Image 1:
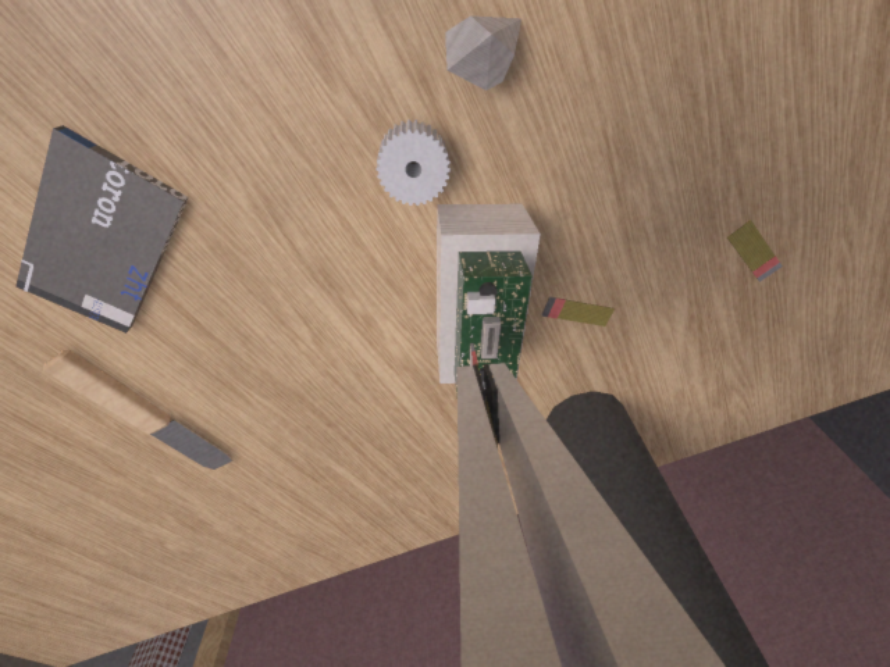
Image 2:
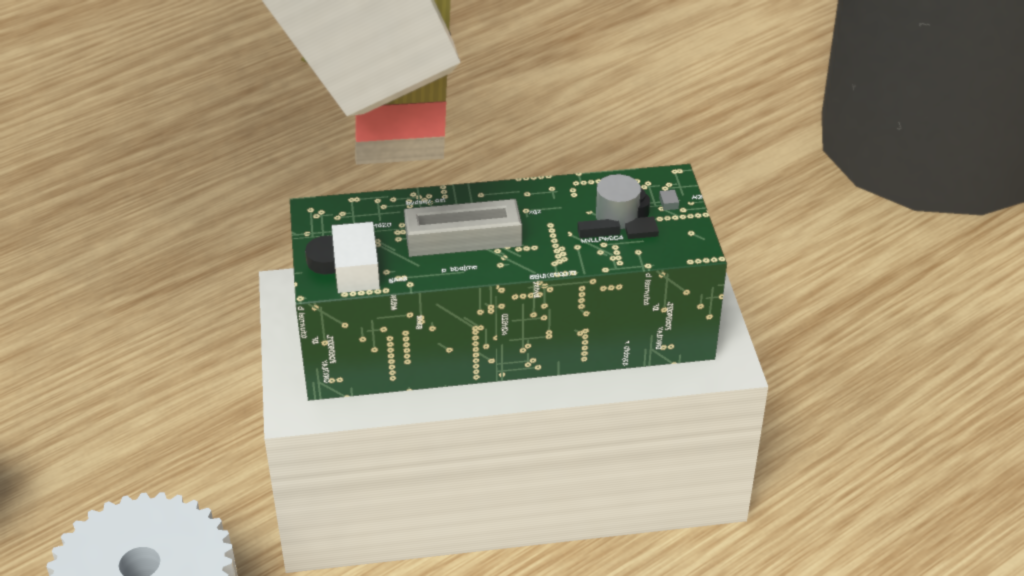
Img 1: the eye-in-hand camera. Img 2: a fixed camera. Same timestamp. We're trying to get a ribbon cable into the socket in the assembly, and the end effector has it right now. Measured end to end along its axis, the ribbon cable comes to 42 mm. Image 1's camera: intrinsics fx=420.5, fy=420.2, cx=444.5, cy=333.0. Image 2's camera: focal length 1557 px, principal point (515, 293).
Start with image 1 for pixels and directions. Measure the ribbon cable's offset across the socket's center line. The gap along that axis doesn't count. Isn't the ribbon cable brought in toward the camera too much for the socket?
Yes
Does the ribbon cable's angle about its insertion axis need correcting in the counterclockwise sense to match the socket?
No.
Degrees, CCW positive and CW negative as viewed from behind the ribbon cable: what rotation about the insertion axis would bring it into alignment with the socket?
-4°
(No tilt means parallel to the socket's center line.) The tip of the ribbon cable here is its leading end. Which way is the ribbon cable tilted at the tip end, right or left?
Left
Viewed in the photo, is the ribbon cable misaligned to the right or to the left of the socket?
Left
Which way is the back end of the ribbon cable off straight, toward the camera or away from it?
Away from the camera, by 5°.
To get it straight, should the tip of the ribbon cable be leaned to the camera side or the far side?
Lean it 5° to the far side.
